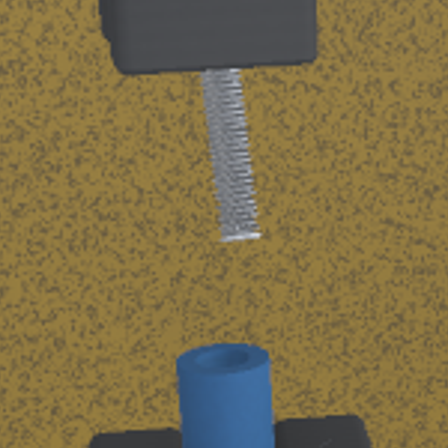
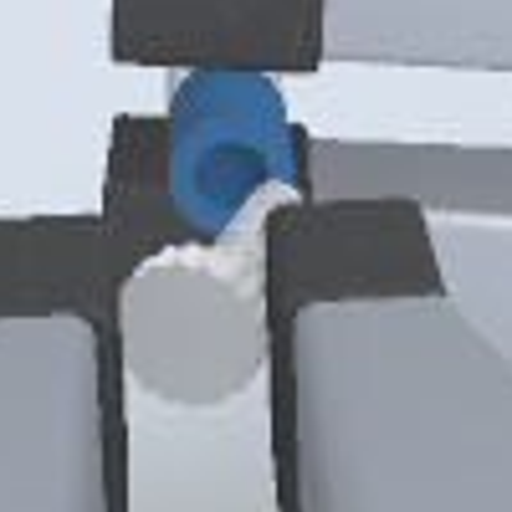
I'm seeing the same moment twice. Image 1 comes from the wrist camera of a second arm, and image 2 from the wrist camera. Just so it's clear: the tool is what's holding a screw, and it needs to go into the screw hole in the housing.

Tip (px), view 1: [240, 239]
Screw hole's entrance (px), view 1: [222, 358]
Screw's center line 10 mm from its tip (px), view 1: [227, 132]
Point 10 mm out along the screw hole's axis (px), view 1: [216, 258]
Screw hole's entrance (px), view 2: [231, 177]
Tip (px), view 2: [278, 208]
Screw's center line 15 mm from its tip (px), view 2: [212, 298]
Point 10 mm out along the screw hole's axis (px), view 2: [235, 227]
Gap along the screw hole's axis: 12.4 mm
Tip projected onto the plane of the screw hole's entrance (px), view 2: [270, 146]
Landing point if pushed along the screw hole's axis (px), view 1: [248, 365]
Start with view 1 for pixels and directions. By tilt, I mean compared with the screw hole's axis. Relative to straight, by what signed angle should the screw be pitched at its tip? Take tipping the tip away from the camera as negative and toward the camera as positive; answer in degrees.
-18°
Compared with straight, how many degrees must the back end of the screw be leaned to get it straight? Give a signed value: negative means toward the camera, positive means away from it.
-18°
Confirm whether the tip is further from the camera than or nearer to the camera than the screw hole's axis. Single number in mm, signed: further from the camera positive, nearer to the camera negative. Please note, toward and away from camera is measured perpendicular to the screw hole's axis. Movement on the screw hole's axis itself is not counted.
-2.6
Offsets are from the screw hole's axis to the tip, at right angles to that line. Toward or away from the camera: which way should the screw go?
Away from the camera
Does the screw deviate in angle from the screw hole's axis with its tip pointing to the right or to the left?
Right
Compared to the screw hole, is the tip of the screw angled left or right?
Right.
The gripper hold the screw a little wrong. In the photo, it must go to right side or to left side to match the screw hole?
Left side
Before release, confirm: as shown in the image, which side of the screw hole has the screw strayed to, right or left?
Right
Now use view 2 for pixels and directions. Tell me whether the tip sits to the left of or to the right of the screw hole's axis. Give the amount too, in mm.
3.0 mm right
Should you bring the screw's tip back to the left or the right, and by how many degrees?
The left, 18°
